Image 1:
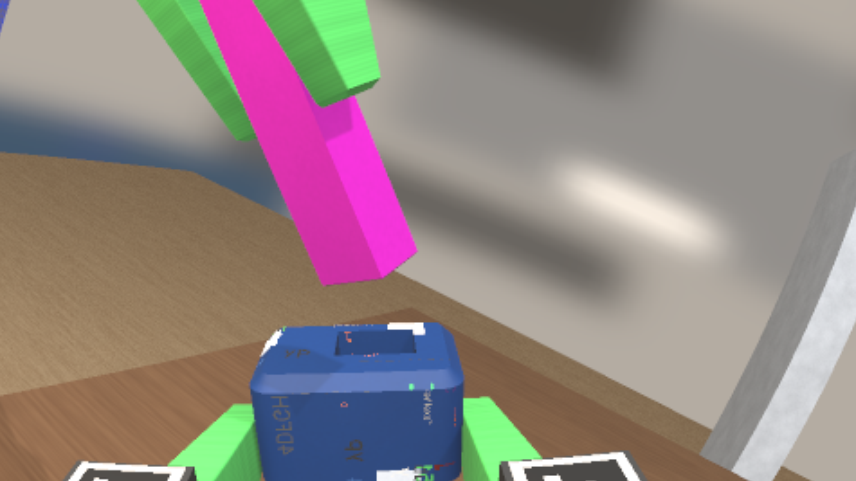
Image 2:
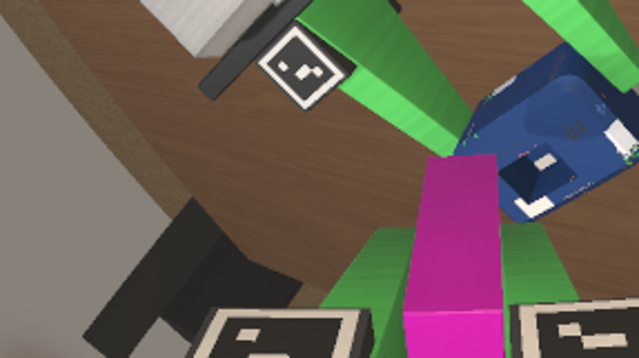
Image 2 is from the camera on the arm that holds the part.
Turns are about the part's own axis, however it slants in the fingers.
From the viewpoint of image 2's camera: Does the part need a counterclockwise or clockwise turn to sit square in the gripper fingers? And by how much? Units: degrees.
0.0 degrees
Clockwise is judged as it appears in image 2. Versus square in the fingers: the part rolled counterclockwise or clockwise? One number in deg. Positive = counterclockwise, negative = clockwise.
0.0
